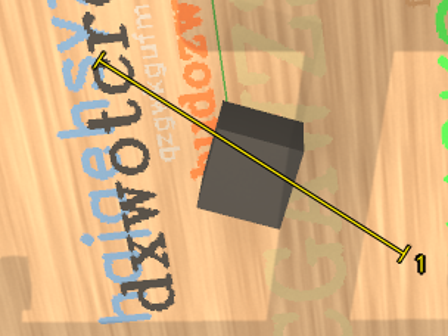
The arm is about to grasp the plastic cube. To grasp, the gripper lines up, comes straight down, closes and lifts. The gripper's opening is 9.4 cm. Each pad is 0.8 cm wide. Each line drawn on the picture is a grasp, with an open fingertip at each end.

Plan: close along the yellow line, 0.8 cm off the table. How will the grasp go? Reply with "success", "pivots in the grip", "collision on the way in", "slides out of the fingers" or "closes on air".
success
